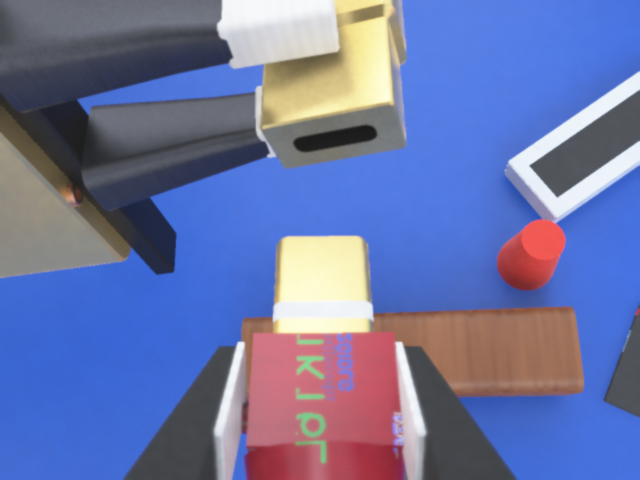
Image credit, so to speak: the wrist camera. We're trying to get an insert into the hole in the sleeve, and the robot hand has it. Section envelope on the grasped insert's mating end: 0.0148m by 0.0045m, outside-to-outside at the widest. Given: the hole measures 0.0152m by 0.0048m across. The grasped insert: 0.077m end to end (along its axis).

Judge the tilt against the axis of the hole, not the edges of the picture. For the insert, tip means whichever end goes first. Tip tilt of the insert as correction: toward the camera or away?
As correction, the tip should be tilted 9° toward the camera.

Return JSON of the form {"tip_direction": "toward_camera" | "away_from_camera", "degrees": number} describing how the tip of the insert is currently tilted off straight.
{"tip_direction": "away_from_camera", "degrees": 9}

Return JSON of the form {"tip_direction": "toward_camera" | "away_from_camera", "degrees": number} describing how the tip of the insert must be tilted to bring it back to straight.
{"tip_direction": "toward_camera", "degrees": 9}

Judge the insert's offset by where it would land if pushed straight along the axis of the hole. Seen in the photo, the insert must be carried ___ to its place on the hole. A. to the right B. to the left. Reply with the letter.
A

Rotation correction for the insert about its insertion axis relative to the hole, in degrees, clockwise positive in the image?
-17

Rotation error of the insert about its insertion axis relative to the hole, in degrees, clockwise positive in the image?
+17

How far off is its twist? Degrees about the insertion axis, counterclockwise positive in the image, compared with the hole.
-17
